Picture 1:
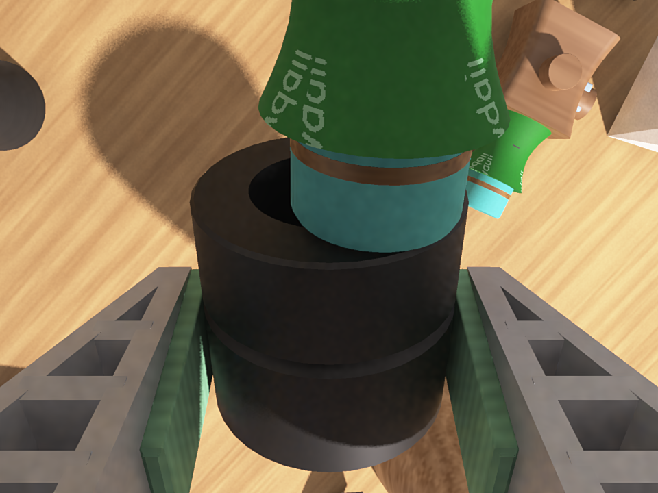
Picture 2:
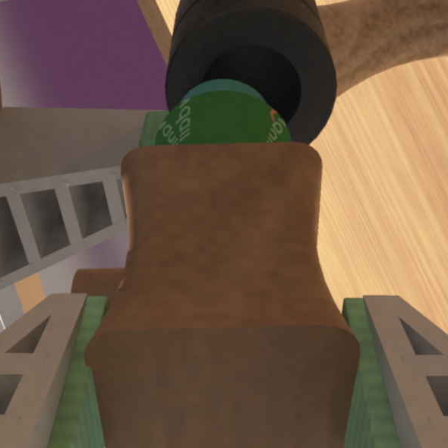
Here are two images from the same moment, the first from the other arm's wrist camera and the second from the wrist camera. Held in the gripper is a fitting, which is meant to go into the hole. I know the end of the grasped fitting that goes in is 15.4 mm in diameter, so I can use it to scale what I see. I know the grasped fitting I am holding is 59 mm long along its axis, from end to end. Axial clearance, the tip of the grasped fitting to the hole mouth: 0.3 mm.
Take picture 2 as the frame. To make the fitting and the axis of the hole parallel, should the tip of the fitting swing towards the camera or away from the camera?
away

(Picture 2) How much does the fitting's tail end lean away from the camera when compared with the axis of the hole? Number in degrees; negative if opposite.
2

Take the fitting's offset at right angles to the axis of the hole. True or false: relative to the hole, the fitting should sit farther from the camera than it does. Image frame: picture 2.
False

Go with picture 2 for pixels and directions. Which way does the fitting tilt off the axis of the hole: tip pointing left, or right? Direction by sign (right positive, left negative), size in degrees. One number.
0

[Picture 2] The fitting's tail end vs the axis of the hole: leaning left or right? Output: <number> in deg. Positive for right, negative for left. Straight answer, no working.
0

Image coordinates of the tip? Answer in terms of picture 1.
(375, 208)

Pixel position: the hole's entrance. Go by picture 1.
(329, 187)

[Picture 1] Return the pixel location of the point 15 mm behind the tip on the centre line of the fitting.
(387, 42)

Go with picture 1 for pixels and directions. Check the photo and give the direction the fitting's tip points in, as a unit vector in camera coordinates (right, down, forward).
[-0.03, 0.84, 0.54]

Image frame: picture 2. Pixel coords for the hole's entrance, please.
(251, 94)

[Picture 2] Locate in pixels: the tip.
(223, 121)

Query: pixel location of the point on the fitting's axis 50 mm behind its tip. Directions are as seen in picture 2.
(224, 351)

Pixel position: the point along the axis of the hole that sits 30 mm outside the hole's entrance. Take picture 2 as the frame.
(257, 200)

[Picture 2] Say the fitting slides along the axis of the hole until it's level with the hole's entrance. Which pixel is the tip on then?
(223, 120)

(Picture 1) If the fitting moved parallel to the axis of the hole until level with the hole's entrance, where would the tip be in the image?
(375, 211)

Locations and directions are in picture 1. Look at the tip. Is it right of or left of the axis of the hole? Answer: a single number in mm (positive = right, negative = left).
4.4

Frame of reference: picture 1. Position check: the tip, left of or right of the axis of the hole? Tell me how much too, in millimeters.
right, 4.4 mm

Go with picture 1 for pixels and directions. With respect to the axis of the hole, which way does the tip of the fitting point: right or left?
left
